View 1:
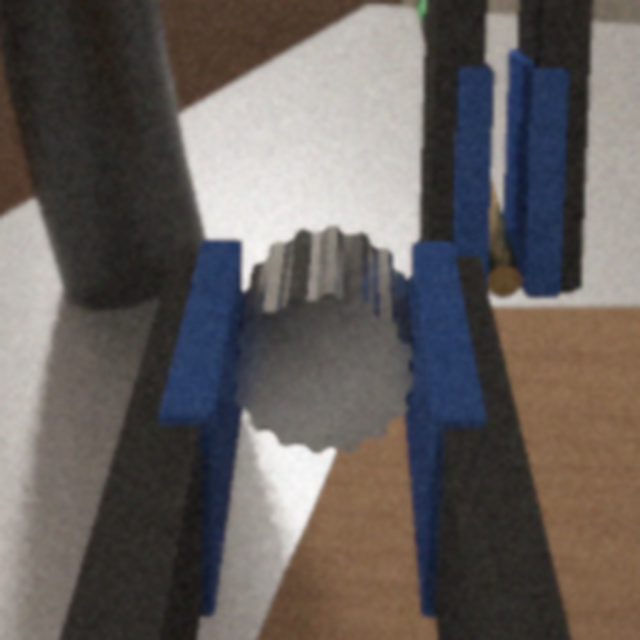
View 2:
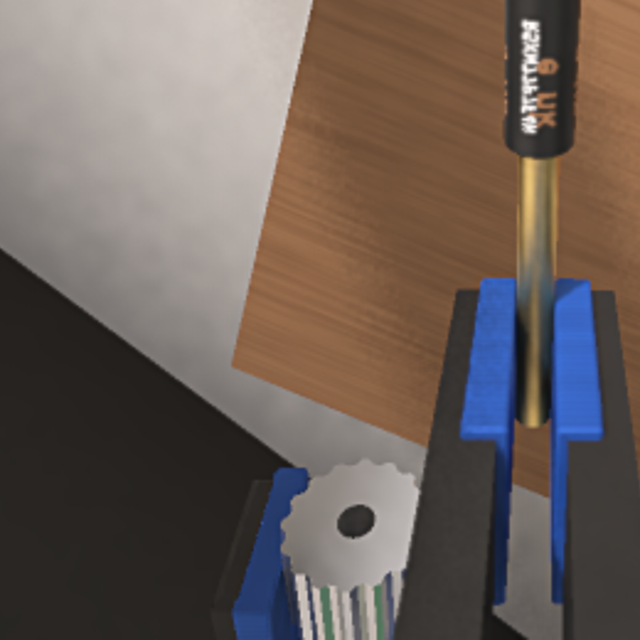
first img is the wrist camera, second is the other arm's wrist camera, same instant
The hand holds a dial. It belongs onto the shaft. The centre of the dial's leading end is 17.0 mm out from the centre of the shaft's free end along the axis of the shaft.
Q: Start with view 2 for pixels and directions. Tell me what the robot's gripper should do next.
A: Move the dial 29 mm right and 3 mm to the far side. Then guide it straight on.
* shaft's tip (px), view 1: (504, 282)
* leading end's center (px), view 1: (327, 299)
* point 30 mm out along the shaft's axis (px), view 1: (535, 402)
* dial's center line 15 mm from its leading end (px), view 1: (323, 362)
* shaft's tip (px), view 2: (532, 412)
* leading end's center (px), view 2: (356, 521)
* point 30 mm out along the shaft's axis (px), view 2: (529, 533)
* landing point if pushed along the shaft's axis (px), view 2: (348, 448)
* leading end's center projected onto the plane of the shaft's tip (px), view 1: (329, 240)
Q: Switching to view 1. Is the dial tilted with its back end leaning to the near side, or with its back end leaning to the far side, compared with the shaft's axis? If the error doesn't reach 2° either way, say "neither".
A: neither
